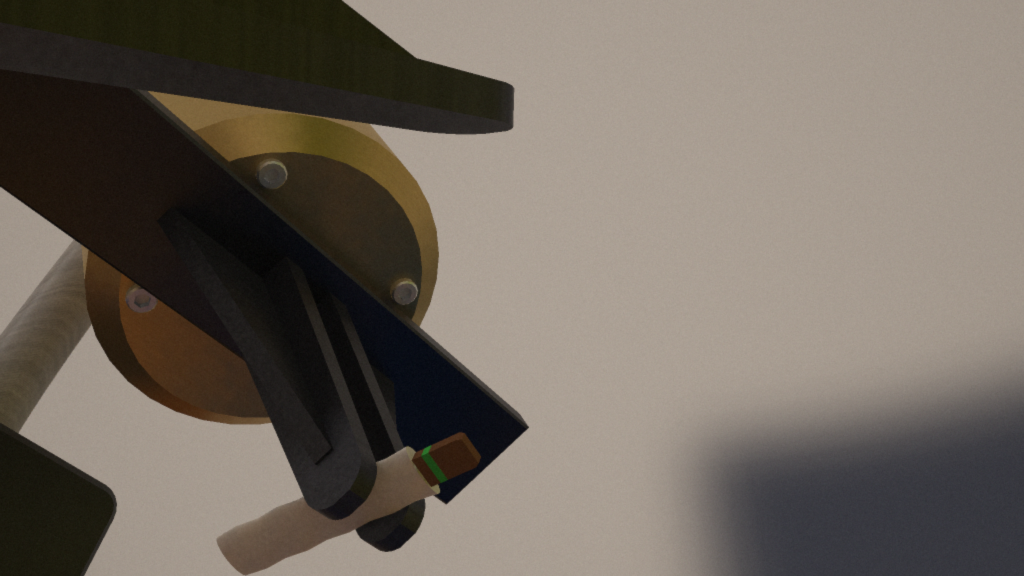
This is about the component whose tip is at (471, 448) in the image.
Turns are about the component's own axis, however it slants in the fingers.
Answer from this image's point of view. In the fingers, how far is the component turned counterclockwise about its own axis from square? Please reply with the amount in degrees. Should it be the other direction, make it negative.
-24
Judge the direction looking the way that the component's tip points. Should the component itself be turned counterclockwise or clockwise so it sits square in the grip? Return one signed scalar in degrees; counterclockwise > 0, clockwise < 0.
-24
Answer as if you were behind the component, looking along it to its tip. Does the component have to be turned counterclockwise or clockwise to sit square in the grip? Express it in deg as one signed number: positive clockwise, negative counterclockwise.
24
